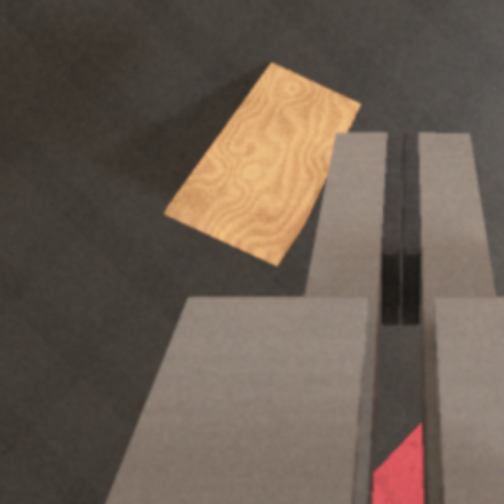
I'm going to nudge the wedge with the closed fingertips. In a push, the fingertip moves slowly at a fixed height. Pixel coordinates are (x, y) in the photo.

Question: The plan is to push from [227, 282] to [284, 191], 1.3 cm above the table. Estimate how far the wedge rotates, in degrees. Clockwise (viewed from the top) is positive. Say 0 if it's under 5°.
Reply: -25
